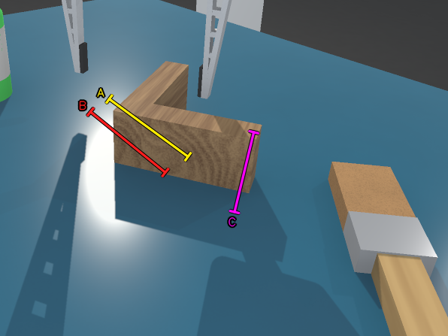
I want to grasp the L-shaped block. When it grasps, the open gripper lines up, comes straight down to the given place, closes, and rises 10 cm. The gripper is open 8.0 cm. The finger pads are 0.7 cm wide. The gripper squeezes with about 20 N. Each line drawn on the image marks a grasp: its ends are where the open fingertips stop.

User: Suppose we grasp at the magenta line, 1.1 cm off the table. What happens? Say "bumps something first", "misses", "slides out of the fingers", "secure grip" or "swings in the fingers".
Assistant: secure grip
